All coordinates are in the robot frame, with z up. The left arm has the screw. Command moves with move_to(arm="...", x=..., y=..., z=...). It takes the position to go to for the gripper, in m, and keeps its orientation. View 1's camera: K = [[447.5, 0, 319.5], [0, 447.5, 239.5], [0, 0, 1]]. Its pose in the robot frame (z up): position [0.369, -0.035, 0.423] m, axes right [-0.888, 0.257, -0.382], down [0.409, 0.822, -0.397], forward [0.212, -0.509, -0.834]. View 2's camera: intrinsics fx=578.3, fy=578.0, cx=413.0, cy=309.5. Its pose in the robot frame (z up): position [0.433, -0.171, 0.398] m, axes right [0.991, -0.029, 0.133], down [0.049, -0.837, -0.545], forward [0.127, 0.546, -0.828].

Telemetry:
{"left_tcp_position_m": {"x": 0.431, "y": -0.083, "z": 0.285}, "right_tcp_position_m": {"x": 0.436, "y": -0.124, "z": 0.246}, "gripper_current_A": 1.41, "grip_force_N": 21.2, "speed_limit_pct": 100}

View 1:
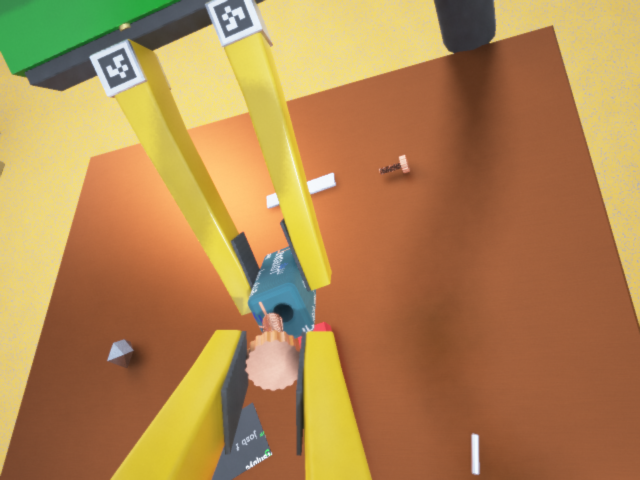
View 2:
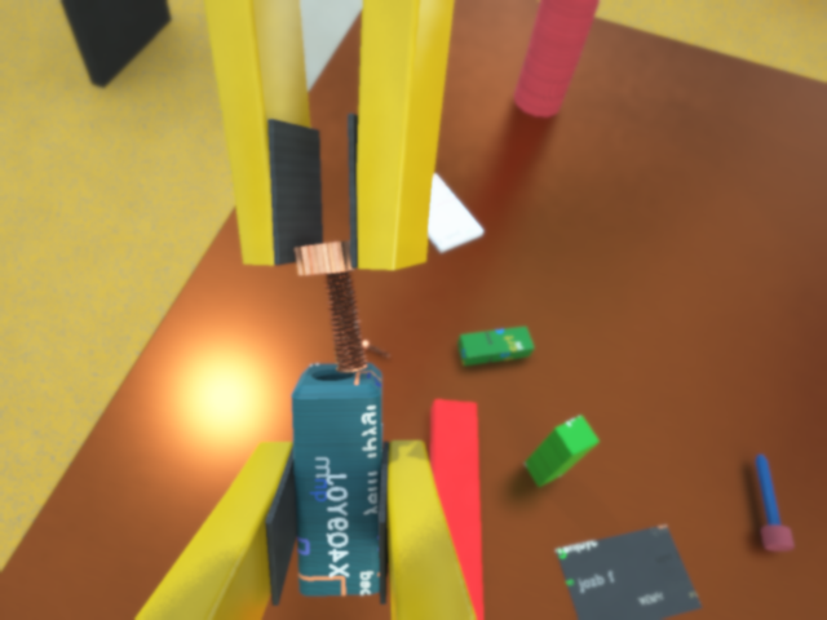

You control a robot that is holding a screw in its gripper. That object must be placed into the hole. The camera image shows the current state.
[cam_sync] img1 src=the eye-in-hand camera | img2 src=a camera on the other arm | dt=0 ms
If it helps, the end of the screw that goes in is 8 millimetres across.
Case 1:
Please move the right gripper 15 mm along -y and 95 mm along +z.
move_to(arm="right", x=0.436, y=-0.139, z=0.341)
